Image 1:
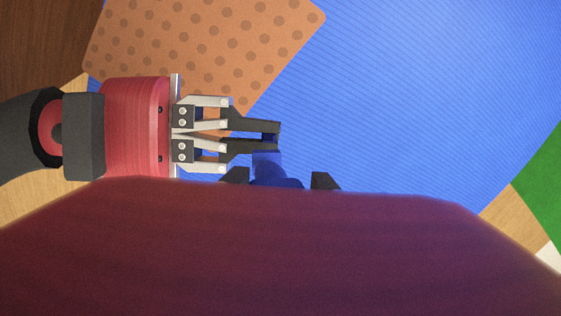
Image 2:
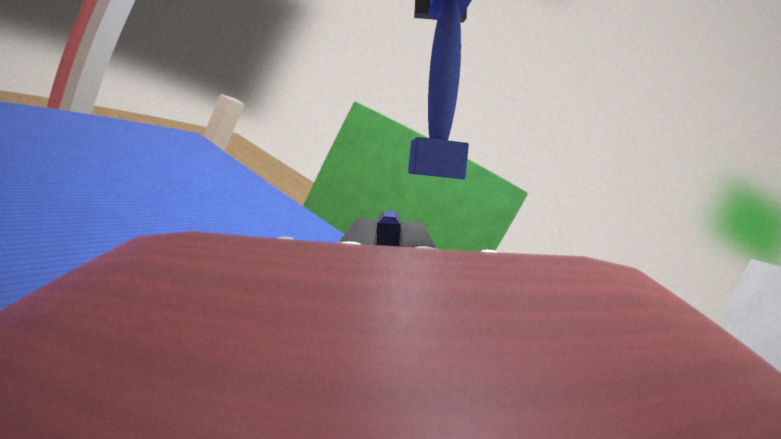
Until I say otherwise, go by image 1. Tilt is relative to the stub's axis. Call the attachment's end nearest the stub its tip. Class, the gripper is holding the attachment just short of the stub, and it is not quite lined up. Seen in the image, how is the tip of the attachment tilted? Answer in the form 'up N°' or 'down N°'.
up 2°
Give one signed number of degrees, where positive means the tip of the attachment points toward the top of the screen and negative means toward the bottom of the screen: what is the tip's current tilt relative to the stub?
2
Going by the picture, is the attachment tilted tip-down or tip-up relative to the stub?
tip-up
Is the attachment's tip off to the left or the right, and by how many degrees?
The left, 8°
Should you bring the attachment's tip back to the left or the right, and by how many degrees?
The right, 8°
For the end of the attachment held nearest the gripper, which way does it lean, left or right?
right
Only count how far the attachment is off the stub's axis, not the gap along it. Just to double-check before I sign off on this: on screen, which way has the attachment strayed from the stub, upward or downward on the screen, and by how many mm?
Downward, 12.5 mm
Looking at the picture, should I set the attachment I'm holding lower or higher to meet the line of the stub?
higher
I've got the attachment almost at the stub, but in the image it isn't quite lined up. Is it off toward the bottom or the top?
bottom
